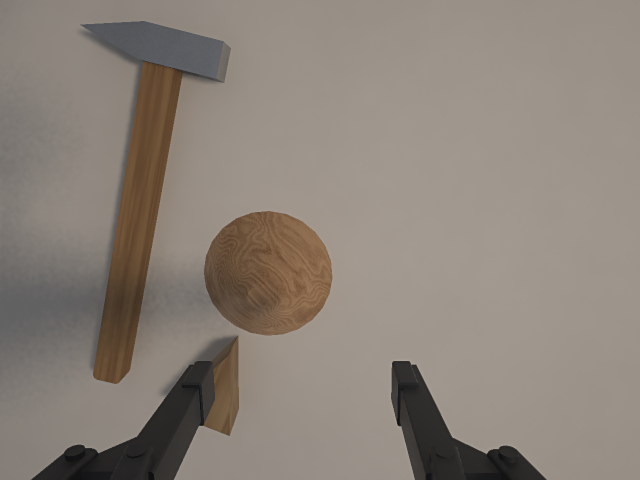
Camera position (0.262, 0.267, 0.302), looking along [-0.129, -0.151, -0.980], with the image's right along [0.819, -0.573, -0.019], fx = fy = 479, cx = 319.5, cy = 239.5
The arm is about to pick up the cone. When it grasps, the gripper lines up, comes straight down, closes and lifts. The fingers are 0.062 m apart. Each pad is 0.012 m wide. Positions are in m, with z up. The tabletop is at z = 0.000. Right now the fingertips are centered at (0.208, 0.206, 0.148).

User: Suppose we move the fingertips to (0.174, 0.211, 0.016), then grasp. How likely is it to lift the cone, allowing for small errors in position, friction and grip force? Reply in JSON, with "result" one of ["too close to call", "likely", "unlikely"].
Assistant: {"result": "unlikely"}

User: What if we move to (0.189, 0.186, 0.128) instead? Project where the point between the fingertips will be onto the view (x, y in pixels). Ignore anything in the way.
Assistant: (295, 418)

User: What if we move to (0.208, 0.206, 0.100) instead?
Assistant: (308, 329)

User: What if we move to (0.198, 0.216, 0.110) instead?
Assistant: (273, 332)

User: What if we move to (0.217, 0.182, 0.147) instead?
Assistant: (362, 416)

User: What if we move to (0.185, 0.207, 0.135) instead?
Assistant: (253, 393)

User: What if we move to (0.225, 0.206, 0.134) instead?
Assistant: (340, 339)

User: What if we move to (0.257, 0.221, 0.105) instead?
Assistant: (382, 241)
